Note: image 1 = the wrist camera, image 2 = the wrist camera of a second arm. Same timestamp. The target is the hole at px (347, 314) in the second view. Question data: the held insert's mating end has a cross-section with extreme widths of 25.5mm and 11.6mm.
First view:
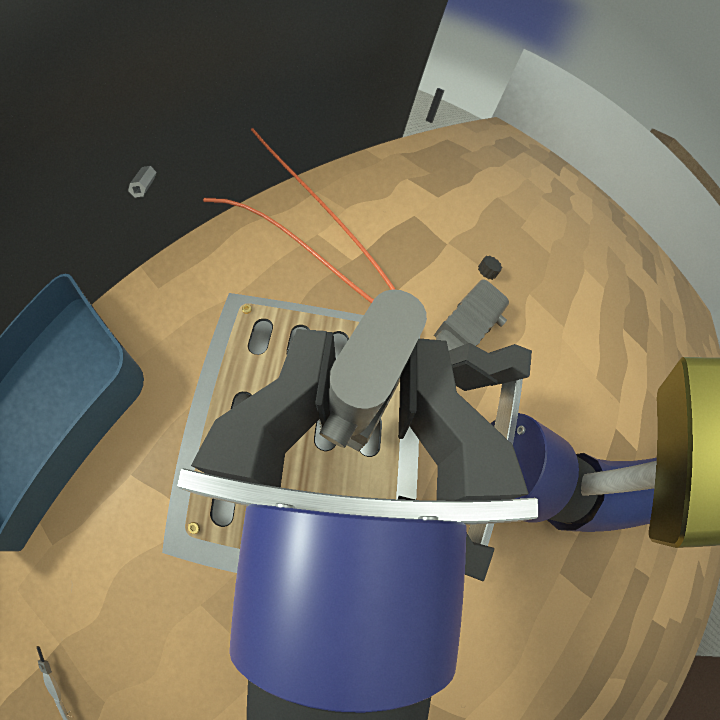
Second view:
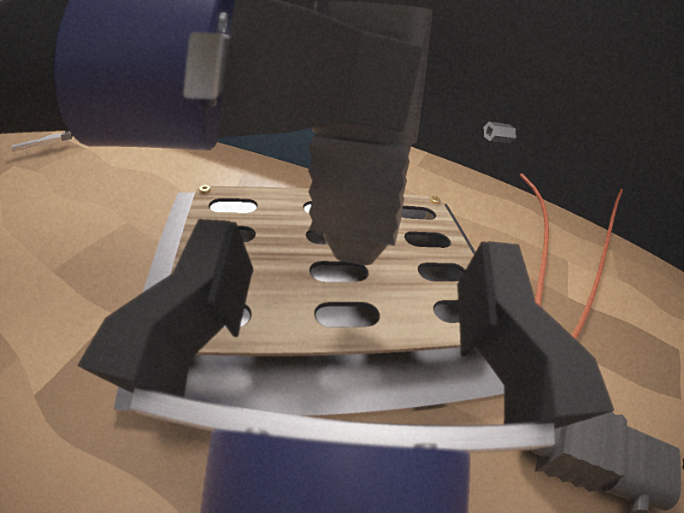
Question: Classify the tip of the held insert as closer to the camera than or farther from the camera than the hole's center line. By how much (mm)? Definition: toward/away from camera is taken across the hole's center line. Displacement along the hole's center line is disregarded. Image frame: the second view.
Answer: farther, 13.5 mm
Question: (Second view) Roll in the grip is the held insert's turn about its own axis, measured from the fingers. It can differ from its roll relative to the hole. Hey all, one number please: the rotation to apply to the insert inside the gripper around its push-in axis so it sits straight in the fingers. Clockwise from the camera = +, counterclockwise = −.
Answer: -23°
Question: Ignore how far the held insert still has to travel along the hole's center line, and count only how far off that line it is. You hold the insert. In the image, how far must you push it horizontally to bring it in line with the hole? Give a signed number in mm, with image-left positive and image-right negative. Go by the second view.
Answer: -2.4 mm
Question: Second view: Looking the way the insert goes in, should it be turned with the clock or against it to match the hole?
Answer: Against it
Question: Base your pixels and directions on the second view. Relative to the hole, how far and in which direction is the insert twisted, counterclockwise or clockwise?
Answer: It's twisted 22° clockwise.
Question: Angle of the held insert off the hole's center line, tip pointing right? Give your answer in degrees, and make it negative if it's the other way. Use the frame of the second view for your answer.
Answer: 6
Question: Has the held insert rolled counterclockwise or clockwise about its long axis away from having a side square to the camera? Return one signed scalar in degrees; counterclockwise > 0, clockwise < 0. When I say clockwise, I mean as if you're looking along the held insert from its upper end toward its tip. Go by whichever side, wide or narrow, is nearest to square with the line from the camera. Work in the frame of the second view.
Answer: -10
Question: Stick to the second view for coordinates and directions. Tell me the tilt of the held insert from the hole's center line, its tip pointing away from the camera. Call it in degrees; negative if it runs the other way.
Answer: -3
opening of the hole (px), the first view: (370, 434)
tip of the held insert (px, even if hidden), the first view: (352, 419)
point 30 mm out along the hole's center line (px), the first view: (383, 420)
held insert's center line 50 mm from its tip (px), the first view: (362, 392)
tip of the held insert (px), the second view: (354, 257)
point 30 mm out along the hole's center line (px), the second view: (360, 258)
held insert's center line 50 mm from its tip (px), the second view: (363, 135)
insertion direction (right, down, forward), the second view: [-0.15, 0.74, 0.65]
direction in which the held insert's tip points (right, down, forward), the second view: [-0.05, 0.79, 0.61]
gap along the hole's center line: 18.4 mm
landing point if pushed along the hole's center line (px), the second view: (347, 289)
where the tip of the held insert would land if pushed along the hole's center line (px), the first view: (347, 427)
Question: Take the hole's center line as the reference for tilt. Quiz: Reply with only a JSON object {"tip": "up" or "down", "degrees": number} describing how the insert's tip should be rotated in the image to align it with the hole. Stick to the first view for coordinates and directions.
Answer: {"tip": "down", "degrees": 5}
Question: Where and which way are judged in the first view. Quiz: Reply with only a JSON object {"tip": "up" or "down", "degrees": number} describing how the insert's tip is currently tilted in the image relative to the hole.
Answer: {"tip": "up", "degrees": 5}
